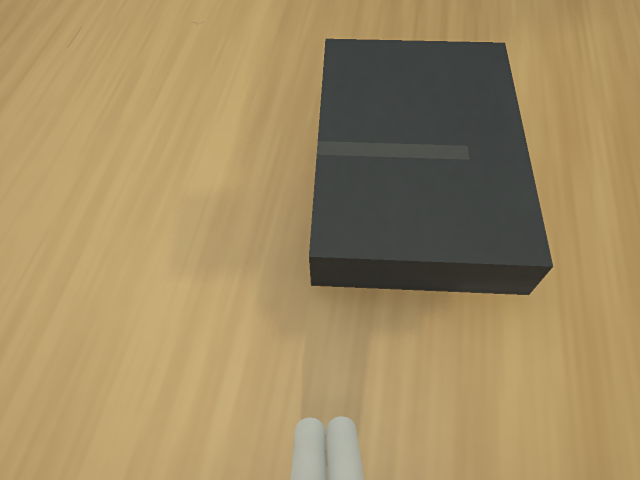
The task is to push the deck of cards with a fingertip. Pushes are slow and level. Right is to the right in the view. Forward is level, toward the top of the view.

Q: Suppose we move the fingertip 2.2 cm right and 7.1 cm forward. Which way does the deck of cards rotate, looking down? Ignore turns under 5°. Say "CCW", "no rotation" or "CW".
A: no rotation

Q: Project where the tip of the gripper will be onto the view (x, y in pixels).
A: (403, 186)
